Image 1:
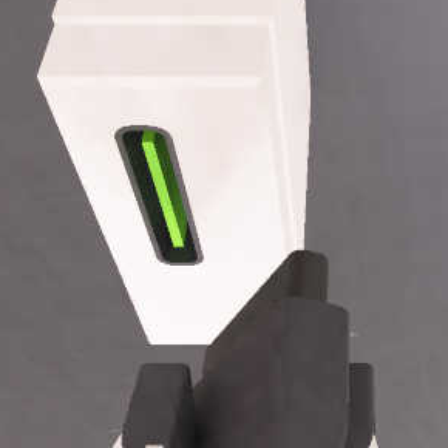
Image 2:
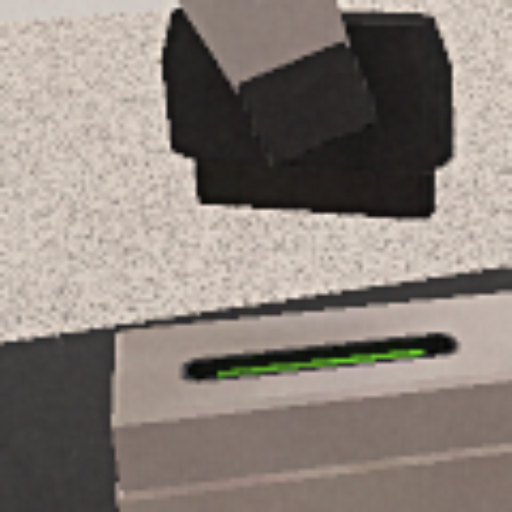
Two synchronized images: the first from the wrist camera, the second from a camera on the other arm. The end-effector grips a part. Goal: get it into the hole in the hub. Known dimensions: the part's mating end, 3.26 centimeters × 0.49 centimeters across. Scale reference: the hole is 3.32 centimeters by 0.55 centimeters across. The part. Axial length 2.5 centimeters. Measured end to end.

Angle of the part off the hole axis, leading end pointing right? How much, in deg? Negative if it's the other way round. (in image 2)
0
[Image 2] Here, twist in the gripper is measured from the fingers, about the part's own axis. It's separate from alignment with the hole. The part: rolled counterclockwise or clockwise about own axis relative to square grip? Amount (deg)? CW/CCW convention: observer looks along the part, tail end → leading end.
clockwise, 27°
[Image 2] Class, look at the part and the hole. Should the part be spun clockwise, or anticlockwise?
anticlockwise
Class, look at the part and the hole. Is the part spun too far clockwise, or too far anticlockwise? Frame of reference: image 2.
clockwise
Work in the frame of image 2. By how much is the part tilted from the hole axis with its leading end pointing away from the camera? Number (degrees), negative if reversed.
0
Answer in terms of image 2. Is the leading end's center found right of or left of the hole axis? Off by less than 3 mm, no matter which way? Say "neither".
neither
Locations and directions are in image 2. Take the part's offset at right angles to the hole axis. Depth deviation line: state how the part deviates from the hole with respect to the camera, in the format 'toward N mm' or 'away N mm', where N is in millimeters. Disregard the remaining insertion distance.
away 15.0 mm
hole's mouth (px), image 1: [163, 203]
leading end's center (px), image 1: [261, 308]
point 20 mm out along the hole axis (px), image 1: [139, 337]
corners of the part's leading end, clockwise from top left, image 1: [295, 245], [332, 255], [234, 358], [202, 351]
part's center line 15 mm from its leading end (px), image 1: [252, 424]
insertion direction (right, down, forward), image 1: [0.00, -0.75, 0.67]
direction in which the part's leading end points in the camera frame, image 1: [0.00, -0.75, 0.67]
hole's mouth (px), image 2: [322, 357]
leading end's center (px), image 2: [316, 207]
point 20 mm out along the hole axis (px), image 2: [311, 208]
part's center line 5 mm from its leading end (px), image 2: [313, 170]
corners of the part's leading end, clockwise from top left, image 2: [193, 204], [209, 192], [439, 209], [428, 222]
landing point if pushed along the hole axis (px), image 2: [323, 311]
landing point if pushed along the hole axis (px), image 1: [269, 210]
